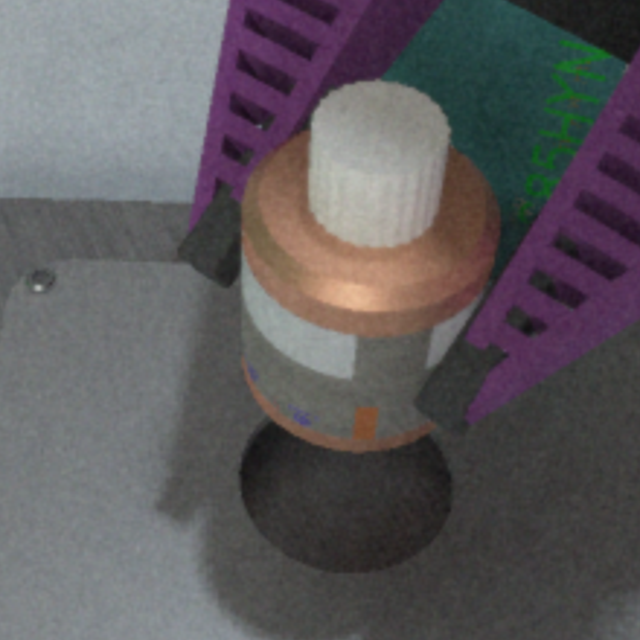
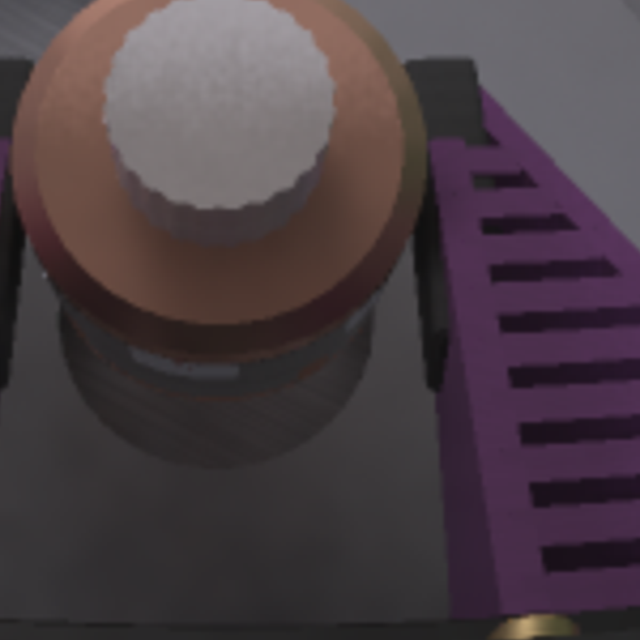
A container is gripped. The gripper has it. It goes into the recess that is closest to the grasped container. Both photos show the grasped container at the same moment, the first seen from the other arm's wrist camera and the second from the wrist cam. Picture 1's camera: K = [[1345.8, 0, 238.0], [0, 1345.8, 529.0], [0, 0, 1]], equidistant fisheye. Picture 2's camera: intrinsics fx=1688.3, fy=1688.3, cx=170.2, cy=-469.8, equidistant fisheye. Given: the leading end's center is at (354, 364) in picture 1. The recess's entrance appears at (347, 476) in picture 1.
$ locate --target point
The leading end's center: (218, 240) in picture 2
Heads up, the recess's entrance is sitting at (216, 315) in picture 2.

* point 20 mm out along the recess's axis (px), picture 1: (356, 407)
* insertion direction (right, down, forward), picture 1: [0.00, 0.48, 0.88]
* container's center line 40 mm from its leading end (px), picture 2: (219, 123)
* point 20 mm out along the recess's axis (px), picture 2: (216, 283)
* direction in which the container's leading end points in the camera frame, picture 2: [0.02, 0.59, 0.81]
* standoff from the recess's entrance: 32.5 mm
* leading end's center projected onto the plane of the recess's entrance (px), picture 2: (217, 300)
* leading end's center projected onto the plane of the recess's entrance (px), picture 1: (340, 483)
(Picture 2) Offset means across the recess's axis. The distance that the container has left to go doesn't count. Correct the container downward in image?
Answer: Yes
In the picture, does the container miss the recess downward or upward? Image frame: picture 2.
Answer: It misses upward in the picture.
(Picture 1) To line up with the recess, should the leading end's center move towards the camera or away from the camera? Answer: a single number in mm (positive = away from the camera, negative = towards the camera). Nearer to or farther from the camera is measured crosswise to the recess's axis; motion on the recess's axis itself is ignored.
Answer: 1.5
